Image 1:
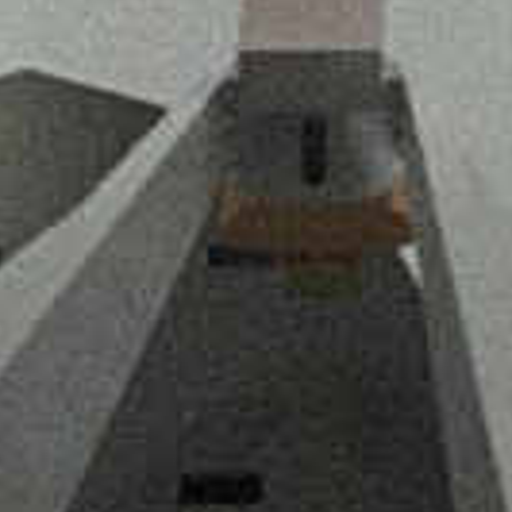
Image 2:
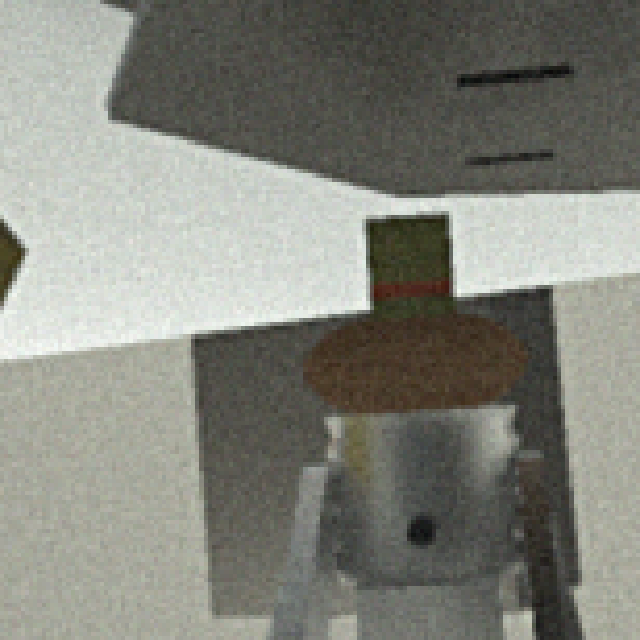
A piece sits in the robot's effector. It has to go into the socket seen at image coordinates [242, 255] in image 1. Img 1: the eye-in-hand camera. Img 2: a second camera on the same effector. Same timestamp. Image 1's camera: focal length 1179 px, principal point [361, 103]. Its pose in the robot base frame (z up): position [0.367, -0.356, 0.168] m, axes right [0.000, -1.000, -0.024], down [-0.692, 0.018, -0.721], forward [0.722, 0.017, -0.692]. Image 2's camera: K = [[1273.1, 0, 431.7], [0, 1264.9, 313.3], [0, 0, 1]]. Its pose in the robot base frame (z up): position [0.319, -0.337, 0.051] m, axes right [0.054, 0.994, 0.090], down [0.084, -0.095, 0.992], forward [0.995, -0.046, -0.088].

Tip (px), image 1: [322, 289]
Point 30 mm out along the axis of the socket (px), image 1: [223, 127]
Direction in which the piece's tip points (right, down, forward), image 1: [0.00, 0.73, 0.69]
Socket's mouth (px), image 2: [511, 158]
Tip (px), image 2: [407, 216]
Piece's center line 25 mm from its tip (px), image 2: [420, 414]
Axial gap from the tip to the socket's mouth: 9.0 mm
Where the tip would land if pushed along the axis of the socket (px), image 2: [400, 146]
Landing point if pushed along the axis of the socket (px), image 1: [325, 325]

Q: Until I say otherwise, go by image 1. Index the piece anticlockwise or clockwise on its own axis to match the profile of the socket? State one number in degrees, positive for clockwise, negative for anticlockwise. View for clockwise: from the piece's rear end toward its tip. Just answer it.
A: 0

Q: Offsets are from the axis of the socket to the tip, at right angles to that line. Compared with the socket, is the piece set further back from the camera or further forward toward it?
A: Further forward

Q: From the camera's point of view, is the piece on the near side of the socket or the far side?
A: The near side.

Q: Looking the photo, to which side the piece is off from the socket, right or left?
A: Right

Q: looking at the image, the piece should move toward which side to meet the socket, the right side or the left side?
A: the left side

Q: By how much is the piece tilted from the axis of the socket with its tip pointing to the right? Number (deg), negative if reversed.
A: -1
